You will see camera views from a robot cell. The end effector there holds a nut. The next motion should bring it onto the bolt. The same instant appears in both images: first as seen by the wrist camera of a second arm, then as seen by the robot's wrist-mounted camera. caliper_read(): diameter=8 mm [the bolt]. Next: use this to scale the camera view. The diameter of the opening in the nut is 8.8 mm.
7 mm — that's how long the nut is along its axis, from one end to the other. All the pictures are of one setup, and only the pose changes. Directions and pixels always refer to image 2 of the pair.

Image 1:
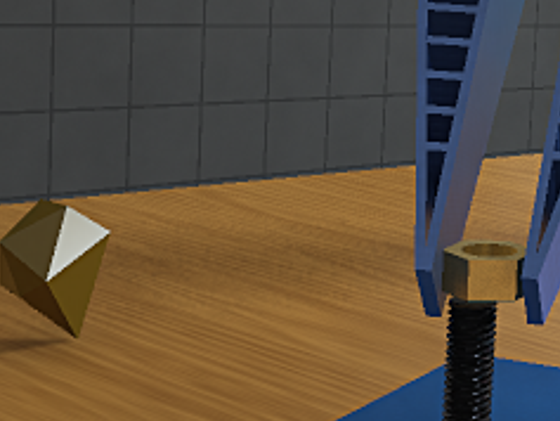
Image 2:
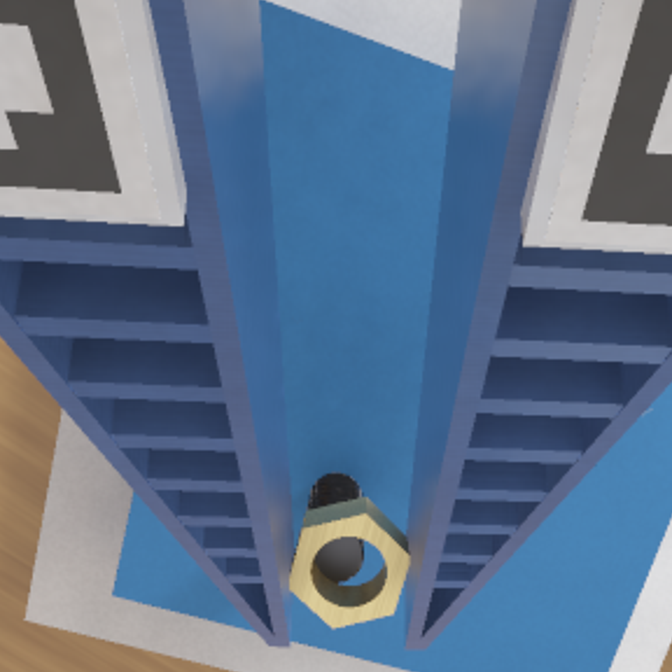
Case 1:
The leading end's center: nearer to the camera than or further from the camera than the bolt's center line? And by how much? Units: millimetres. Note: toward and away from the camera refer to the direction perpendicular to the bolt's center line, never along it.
Nearer, 0.9 mm

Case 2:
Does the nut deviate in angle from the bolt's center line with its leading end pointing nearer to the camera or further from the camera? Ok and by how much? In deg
Nearer, 2 degrees

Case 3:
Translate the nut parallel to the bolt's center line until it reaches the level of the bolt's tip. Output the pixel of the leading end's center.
(349,548)

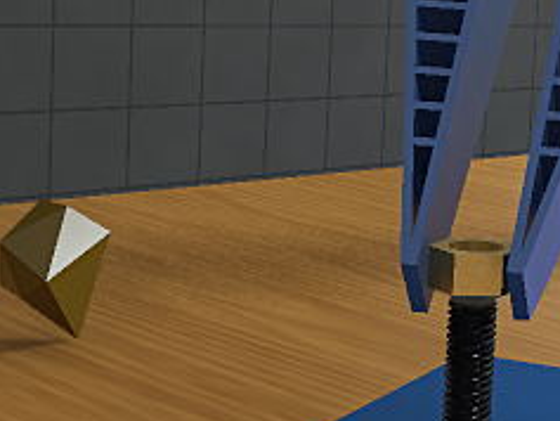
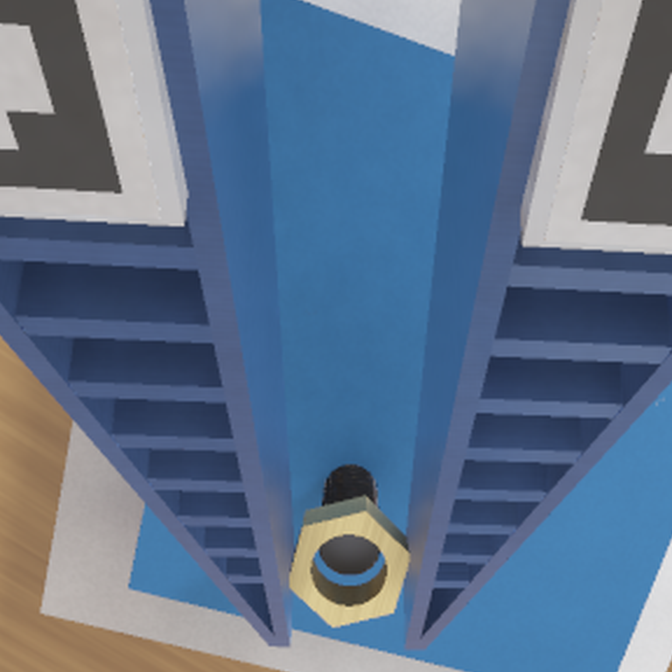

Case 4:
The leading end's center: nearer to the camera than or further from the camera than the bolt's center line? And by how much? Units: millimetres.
0.0 mm

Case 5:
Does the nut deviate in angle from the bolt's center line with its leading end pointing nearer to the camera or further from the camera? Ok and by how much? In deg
0 degrees

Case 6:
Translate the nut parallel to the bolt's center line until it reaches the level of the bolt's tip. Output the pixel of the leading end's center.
(349,546)
